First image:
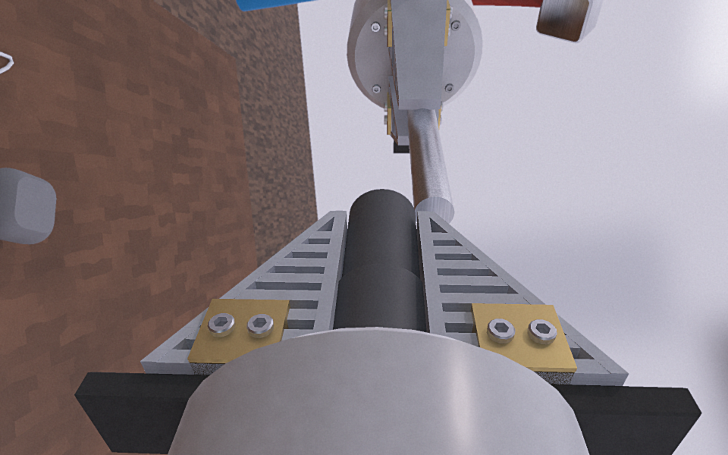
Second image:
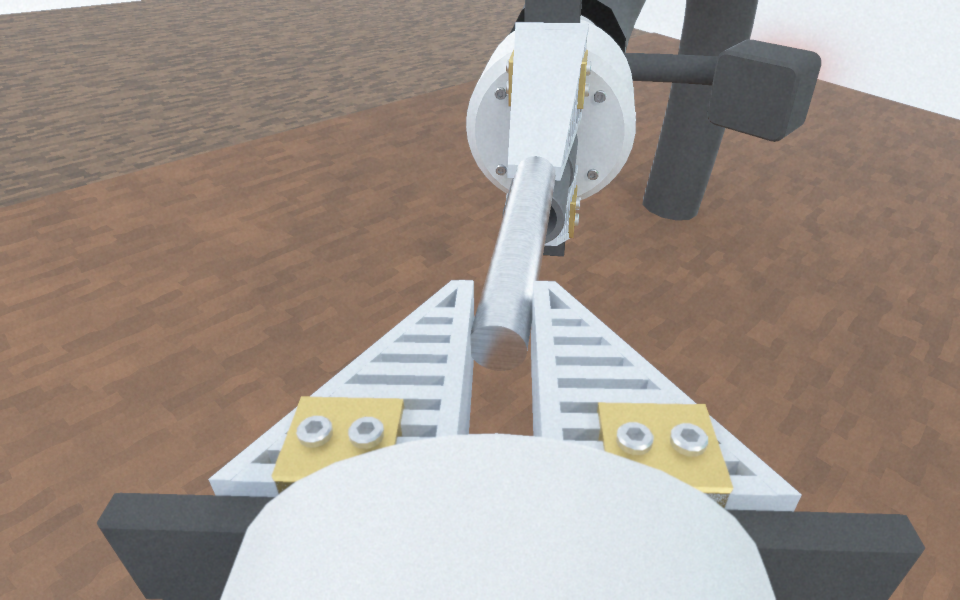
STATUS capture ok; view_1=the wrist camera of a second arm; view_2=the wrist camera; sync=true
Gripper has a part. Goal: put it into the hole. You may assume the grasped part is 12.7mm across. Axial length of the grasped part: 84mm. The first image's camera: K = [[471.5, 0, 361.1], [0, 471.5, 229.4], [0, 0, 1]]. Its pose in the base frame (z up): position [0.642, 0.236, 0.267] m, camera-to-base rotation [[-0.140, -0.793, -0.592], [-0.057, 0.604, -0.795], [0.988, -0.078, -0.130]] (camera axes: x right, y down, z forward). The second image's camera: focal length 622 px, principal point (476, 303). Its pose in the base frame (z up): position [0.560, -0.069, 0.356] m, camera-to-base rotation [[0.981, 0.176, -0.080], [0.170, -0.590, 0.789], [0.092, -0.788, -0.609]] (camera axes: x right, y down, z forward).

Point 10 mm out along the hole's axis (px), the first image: (382, 198)
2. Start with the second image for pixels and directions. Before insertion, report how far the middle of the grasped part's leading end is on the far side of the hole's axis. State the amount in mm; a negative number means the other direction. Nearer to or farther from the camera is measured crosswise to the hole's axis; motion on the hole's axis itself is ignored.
-16.3
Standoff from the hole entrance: 1.1 mm
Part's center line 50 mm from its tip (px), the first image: (424, 141)
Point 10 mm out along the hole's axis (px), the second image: (530, 234)
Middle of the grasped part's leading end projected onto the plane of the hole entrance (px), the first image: (434, 215)
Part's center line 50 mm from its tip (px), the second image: (516, 261)
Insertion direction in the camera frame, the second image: [0.17, -0.60, 0.78]
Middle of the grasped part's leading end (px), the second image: (535, 175)
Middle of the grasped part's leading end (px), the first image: (434, 213)
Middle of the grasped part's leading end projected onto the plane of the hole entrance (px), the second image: (535, 173)
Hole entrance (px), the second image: (533, 218)
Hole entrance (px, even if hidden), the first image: (382, 216)
